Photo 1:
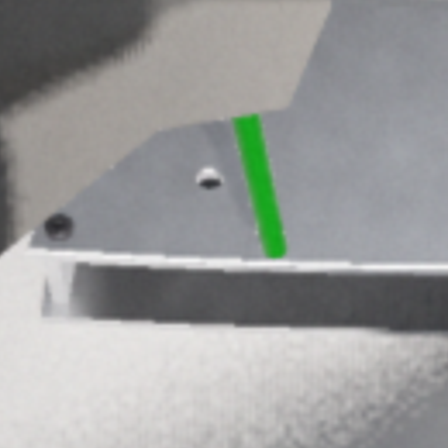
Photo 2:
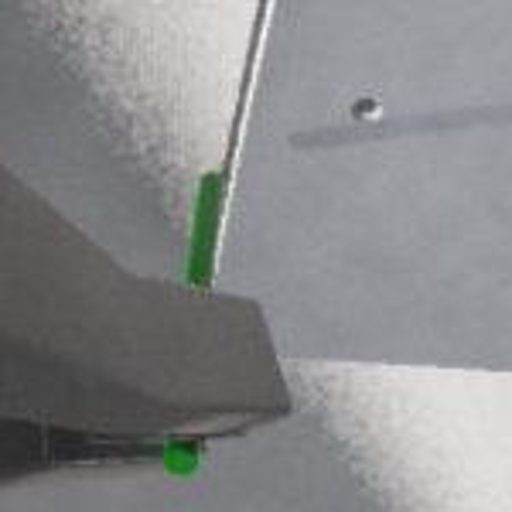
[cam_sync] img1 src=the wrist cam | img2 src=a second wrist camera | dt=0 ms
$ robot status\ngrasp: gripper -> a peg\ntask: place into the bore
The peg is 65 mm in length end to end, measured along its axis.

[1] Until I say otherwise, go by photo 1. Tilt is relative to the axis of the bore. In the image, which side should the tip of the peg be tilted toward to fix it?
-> Left
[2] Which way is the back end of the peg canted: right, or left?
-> It's canted left.
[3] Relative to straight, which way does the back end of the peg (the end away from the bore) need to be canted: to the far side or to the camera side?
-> Far side
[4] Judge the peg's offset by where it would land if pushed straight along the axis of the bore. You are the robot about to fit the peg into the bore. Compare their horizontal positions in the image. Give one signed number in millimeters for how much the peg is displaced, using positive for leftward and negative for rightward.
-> -11.8 mm
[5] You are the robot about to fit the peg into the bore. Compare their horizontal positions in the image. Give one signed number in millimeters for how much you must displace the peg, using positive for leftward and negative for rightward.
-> +11.8 mm
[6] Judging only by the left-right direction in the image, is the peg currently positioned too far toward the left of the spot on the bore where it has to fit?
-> No
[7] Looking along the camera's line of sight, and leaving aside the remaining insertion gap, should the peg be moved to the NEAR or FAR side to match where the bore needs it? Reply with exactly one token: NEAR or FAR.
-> FAR
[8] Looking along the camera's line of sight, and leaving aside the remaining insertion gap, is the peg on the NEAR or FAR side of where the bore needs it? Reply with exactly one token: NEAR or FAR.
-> NEAR
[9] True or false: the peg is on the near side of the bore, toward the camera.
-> True
